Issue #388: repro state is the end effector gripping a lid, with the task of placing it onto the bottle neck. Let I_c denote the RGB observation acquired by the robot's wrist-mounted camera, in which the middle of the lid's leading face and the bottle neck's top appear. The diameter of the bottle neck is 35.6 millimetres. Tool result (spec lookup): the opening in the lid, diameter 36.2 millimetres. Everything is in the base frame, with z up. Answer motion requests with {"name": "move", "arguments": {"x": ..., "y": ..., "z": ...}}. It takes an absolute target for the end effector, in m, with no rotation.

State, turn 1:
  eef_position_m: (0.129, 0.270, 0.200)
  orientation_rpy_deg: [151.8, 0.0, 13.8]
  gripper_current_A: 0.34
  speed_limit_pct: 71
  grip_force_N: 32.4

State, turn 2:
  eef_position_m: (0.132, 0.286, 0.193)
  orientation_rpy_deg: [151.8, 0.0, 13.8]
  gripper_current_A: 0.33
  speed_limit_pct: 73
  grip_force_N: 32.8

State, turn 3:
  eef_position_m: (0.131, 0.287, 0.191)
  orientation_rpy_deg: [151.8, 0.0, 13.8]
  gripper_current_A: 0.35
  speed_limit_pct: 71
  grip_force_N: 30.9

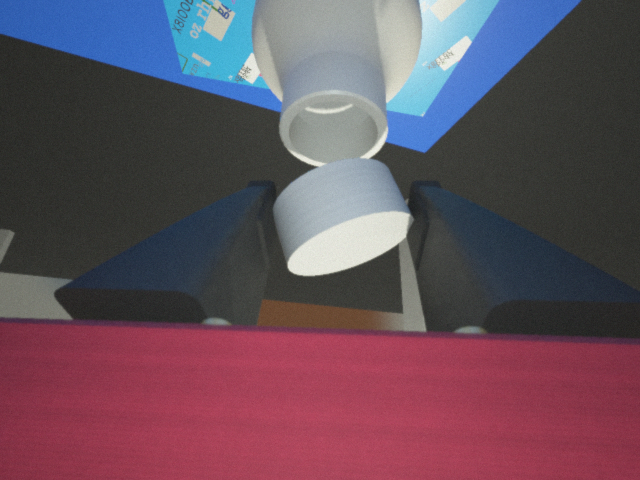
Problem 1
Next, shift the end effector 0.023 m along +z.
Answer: {"name": "move", "arguments": {"x": 0.131, "y": 0.287, "z": 0.214}}
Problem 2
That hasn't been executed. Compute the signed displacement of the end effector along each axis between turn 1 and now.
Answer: (0.002, 0.017, -0.009)
